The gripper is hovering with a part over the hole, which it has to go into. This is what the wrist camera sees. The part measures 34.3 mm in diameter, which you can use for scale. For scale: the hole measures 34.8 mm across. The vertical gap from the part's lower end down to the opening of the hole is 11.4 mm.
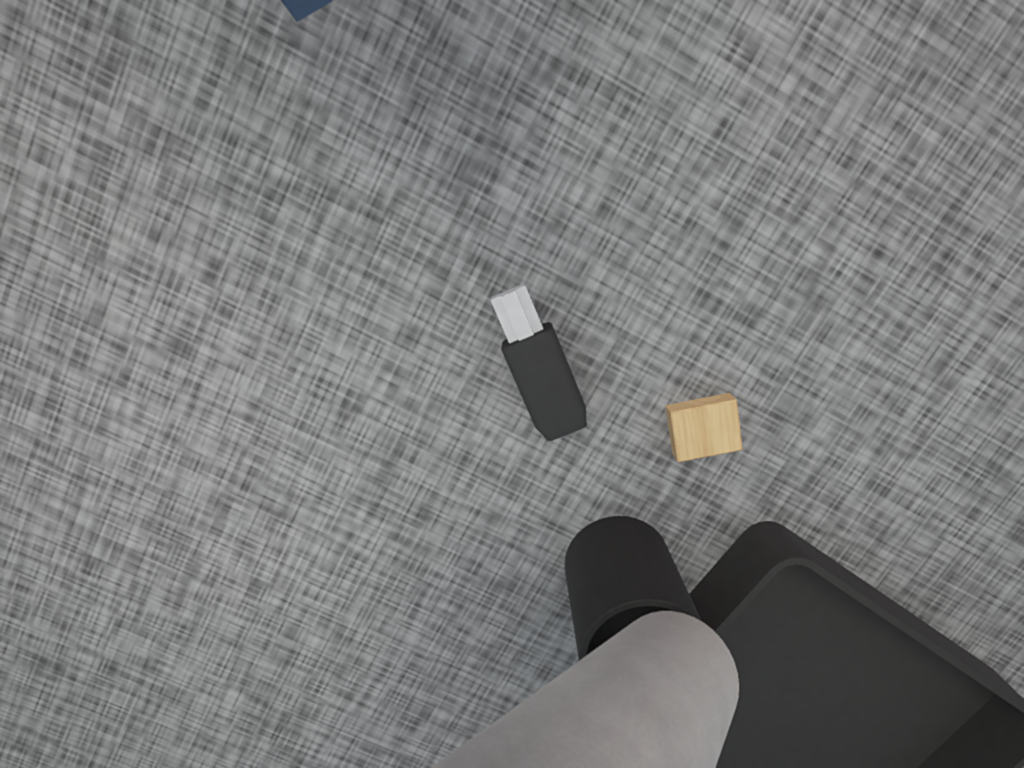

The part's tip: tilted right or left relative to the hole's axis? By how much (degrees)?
16 degrees right
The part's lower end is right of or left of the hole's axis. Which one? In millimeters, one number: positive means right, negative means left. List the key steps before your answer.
Tip at (673, 676), hole at (645, 657)
Gap along the axis ≈ 11.4 mm
Pushed straight in, it lands at (663, 648)
Its miss has a component of 20.0 px right
Scale that way ≈ 3.44 px/mm
Offset = 20.0 / 3.44 = 5.8 mm
So: +5.8
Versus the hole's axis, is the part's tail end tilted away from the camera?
no
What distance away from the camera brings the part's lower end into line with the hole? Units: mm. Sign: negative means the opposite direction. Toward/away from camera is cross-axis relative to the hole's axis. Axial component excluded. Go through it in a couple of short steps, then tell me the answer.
Tip at (673, 676), hole at (645, 657)
Gap along the axis ≈ 11.4 mm
Pushed straight in, it lands at (663, 648)
Its miss has a component of 3.4 px towards the camera
Scale that way ≈ 2.9 px/mm
Offset = 3.4 / 2.9 = 1.2 mm
So: +1.2
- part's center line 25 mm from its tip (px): (653, 702)
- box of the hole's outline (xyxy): [586, 605, 704, 706]
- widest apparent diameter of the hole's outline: 119 px
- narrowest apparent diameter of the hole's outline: 100 px
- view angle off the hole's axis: 40 degrees
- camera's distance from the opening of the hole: 21.1 cm
